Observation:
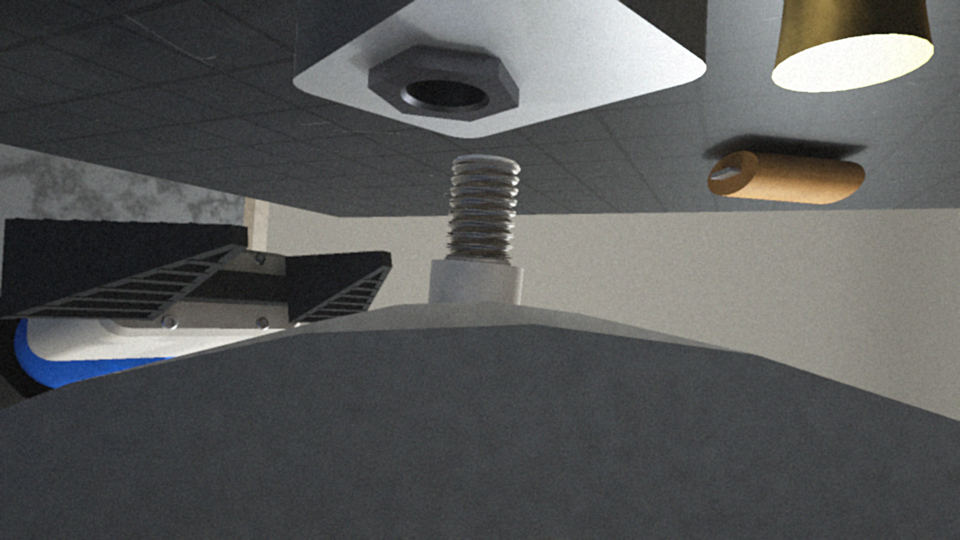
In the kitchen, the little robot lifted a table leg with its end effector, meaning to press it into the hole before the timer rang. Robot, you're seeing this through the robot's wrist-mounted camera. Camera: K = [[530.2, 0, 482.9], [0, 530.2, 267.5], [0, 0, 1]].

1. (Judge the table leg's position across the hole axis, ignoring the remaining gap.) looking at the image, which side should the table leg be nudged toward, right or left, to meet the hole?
left
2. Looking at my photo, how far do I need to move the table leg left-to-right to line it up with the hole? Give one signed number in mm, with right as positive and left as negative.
-10 mm
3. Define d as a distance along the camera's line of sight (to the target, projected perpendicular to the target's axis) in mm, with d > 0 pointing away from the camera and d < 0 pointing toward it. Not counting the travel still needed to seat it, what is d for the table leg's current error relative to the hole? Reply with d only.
7
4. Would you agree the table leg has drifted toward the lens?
No
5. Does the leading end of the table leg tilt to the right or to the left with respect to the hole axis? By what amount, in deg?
Right, 2°
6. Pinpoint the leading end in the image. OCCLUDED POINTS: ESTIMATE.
[486, 163]
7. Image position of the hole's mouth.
[445, 97]
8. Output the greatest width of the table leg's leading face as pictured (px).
62 px
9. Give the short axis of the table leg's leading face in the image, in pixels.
15 px
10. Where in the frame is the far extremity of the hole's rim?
[446, 111]
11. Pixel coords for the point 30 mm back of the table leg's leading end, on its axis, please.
[474, 292]
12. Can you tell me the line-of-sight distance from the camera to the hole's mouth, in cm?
12.2 cm
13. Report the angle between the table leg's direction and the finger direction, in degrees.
89°
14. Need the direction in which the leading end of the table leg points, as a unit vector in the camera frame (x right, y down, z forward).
[0.09, -0.99, 0.05]
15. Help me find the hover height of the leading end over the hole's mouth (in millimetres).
12 mm
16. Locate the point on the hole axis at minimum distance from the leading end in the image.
[442, 152]
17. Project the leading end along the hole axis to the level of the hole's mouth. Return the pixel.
[489, 111]
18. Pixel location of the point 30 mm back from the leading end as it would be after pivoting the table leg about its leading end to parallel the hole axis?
[480, 292]
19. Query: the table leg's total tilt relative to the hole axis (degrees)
2°
